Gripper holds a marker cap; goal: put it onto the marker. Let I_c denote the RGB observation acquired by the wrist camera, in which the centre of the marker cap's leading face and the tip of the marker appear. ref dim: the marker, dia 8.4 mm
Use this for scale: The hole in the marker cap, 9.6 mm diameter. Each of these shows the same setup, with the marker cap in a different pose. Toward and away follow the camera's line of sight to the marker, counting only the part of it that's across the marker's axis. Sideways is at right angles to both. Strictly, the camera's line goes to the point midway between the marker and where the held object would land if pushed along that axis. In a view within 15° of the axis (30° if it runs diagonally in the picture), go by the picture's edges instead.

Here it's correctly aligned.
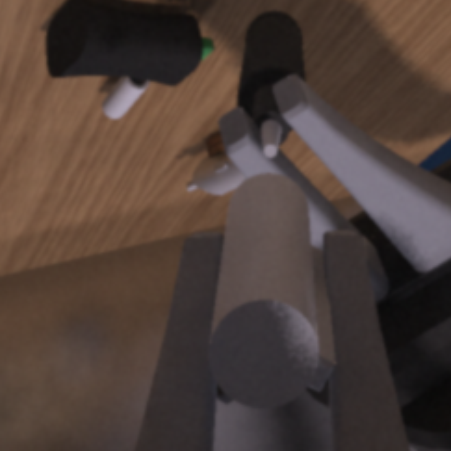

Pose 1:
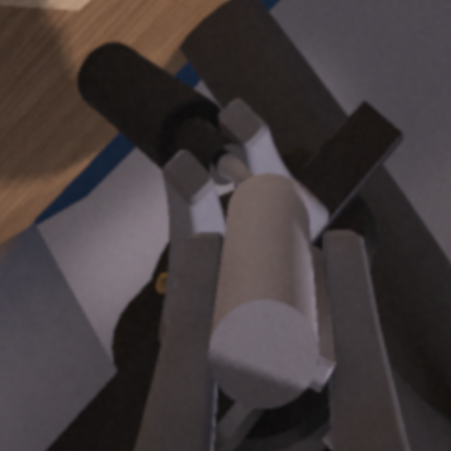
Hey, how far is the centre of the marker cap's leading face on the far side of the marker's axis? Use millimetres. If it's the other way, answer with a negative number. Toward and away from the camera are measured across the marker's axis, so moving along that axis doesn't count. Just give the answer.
-2.6

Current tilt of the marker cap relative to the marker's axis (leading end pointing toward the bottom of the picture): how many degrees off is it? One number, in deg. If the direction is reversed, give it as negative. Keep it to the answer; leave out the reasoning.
-24

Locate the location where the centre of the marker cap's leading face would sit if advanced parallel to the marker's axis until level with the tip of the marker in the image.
(238, 188)

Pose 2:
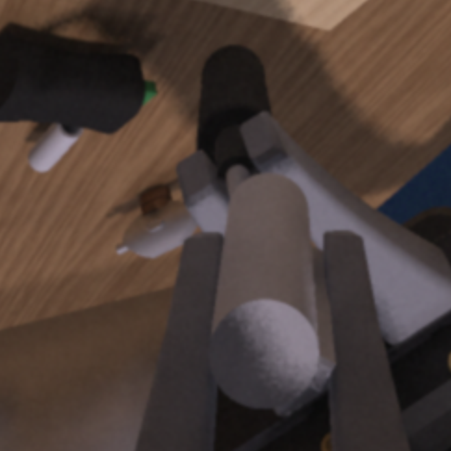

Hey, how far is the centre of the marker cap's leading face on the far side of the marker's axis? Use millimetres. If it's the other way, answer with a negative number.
1.4

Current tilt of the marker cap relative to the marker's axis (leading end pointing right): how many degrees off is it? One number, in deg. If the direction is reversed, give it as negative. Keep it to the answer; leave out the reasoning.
5

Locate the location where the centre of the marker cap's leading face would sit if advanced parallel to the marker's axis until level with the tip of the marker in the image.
(267, 206)

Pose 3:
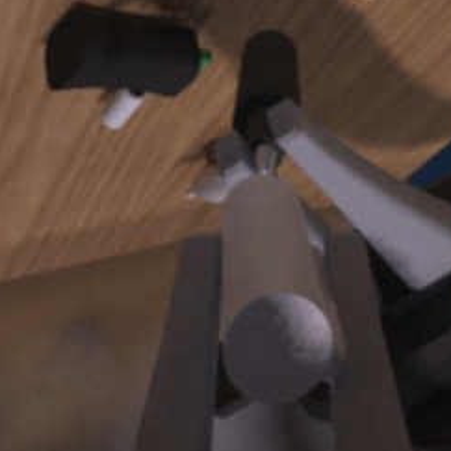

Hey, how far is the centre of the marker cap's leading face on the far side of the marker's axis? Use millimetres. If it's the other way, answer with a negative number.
-6.2

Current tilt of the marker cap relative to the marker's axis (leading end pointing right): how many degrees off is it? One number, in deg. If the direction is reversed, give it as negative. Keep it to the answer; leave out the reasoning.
-5

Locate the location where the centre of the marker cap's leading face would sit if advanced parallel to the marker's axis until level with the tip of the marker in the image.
(264, 145)

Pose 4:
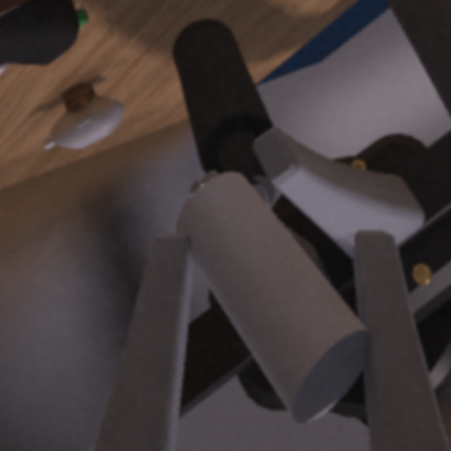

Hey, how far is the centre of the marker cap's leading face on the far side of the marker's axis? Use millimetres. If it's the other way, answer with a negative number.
-10.5

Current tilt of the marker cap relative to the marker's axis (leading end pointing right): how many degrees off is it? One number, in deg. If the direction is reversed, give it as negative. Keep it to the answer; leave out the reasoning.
-18

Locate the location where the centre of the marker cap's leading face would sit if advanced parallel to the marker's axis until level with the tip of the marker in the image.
(209, 196)

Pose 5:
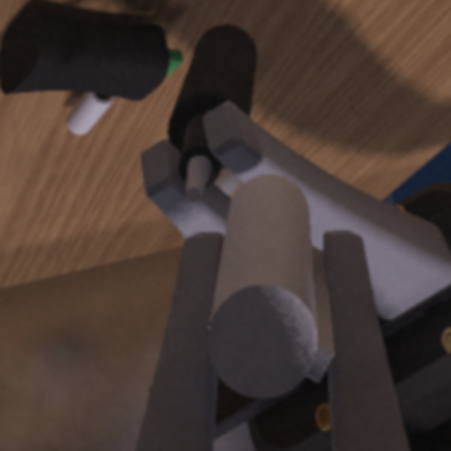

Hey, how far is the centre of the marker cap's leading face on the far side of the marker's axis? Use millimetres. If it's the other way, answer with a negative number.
1.1

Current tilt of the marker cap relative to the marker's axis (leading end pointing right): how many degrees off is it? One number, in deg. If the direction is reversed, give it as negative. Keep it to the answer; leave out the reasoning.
1

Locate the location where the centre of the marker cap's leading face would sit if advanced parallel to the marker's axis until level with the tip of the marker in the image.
(269, 210)

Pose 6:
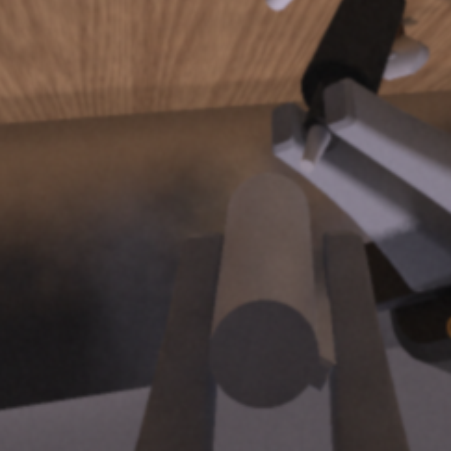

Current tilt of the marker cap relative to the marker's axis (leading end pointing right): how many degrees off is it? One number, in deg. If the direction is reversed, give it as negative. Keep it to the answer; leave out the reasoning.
-12

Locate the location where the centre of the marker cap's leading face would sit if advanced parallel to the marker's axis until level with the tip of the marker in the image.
(292, 159)

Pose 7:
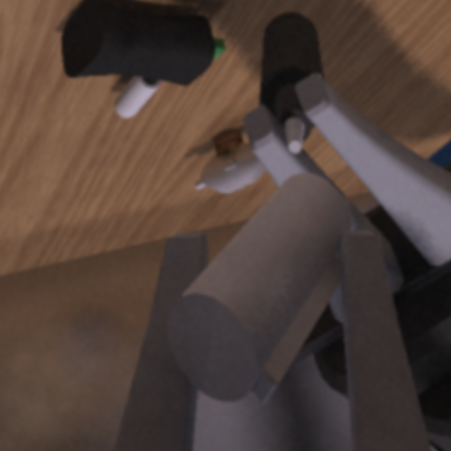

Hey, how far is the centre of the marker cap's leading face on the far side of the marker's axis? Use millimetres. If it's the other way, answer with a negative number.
-2.4

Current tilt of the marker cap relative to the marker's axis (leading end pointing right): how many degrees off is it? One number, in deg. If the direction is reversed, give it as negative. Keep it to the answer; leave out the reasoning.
28

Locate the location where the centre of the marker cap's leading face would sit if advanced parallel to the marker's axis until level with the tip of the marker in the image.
(307, 134)
